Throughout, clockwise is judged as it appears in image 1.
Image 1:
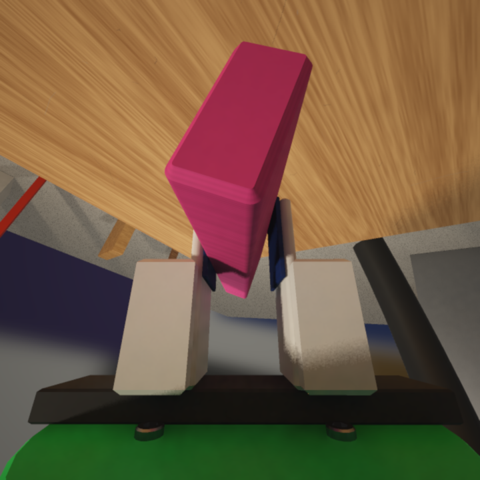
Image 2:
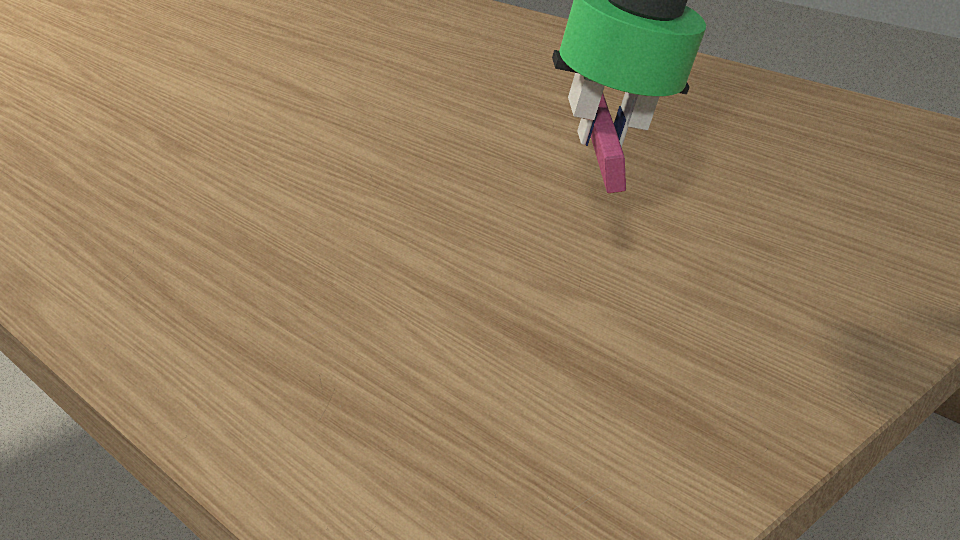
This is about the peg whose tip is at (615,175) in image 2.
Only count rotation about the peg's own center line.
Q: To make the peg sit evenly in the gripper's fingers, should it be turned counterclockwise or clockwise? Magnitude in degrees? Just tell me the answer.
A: Counterclockwise, 20 degrees

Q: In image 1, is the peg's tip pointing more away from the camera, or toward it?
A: Away
